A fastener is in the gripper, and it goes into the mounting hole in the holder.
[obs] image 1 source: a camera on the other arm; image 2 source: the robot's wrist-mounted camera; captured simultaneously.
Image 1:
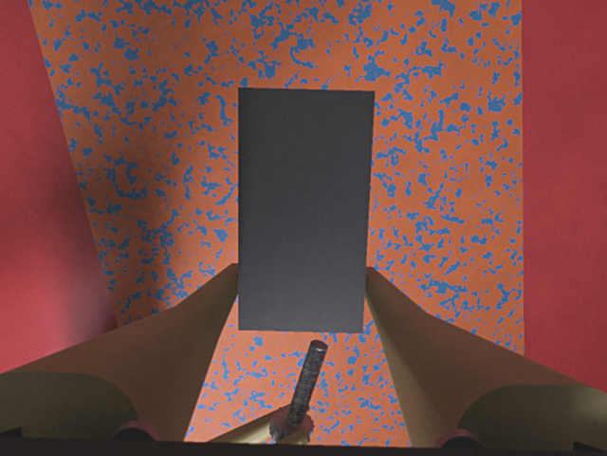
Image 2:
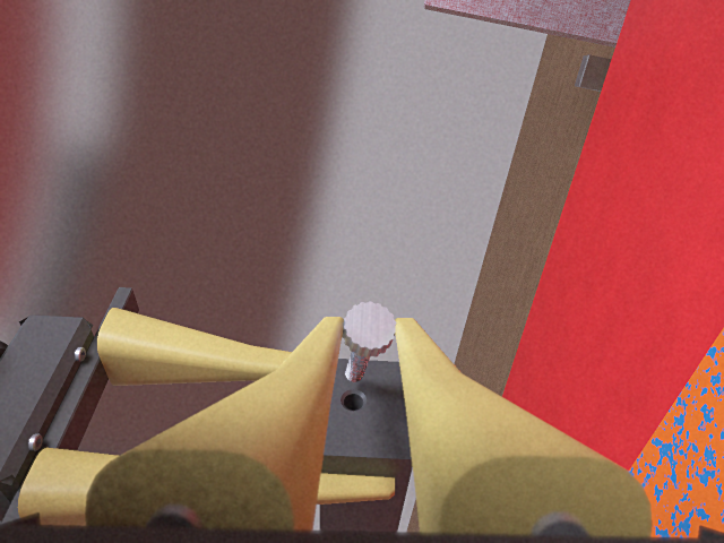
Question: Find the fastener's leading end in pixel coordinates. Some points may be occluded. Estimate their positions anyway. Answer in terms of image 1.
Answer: (319,344)

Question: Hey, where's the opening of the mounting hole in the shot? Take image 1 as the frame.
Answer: (305,320)

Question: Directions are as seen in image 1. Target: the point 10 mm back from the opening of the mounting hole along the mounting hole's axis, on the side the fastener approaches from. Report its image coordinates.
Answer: (304,350)

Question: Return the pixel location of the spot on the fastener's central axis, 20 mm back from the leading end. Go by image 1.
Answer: (301,397)

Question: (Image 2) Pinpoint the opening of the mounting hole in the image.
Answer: (353,400)

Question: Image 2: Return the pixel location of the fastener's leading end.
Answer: (354,373)

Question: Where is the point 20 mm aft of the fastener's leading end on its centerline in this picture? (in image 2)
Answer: (362,347)

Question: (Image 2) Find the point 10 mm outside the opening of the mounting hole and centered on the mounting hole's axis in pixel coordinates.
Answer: (355,381)

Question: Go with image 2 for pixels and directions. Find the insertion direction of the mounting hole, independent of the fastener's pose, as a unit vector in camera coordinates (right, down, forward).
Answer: [-0.06, 0.74, 0.67]

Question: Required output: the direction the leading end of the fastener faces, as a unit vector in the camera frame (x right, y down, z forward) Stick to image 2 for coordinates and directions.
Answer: [-0.13, 0.53, 0.84]

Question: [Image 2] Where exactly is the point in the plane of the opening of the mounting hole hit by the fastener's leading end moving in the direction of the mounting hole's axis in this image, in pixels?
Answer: (353,388)

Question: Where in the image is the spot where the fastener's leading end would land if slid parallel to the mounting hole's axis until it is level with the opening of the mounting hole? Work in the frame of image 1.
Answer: (320,321)

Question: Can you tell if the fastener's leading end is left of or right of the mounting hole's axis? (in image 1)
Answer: right

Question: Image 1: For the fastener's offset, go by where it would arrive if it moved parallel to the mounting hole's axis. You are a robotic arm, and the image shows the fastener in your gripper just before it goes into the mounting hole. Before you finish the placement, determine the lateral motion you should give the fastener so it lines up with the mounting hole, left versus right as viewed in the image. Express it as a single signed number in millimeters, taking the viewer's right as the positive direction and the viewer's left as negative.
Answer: -4.7 mm

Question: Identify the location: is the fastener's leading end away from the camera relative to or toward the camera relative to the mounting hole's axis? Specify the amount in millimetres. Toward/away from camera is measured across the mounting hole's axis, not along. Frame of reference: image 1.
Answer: 0.1 mm toward

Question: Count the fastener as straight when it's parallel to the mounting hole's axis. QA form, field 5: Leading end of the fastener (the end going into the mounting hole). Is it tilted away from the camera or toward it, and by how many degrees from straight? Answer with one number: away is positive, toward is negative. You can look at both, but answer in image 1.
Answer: -5°

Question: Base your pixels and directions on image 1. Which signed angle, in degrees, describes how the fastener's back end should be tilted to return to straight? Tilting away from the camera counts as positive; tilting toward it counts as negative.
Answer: -5°

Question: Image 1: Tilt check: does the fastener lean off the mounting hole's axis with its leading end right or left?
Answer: right
